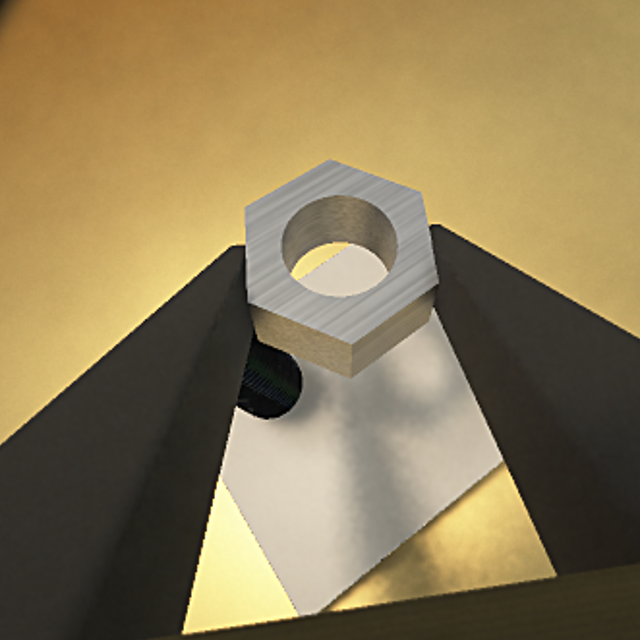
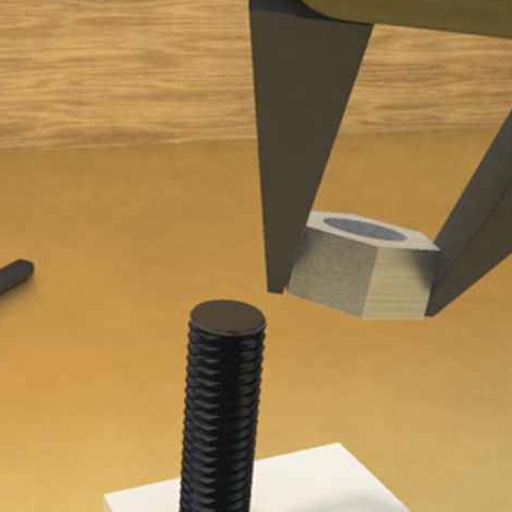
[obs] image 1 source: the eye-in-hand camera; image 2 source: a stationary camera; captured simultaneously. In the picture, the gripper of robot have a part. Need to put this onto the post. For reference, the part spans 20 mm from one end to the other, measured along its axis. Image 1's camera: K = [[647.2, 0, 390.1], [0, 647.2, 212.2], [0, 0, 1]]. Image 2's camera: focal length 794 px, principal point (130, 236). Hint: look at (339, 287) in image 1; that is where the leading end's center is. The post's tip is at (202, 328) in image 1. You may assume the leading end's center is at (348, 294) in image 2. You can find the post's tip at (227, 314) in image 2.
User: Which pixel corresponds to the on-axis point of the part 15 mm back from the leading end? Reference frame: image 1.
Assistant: (339, 256)

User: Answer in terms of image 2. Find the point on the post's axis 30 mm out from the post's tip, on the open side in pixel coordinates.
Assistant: (234, 220)

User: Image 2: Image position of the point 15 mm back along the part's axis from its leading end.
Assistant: (360, 246)

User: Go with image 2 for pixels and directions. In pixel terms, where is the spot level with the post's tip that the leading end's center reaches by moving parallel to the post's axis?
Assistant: (345, 319)

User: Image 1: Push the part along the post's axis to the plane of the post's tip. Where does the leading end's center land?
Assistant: (343, 297)

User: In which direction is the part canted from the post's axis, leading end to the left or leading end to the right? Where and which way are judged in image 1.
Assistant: Left

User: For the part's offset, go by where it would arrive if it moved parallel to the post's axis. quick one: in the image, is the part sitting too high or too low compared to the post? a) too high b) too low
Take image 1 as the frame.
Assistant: a

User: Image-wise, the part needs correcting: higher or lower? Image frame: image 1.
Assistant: Lower

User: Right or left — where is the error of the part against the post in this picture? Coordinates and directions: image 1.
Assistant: Right

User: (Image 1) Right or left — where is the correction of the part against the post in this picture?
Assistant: Left

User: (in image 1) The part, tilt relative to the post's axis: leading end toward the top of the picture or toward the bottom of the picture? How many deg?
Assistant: Down, 8°

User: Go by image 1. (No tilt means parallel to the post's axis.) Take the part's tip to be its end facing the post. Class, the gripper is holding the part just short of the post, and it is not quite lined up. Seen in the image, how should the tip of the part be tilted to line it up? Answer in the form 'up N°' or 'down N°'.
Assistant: up 8°

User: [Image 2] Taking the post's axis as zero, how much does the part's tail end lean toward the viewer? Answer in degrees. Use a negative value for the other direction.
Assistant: -8

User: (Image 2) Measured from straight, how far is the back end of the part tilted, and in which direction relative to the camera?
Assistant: 8°, away from the camera
